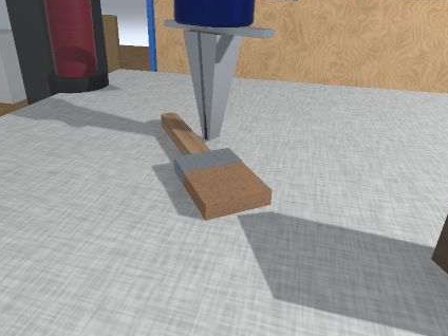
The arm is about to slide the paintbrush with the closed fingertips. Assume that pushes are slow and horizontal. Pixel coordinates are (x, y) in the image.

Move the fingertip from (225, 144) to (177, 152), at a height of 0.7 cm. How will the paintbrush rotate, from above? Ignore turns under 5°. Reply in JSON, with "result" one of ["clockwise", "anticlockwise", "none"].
{"result": "anticlockwise"}

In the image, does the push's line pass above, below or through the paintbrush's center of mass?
Above it

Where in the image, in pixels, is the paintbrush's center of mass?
(202, 159)

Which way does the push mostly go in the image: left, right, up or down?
left
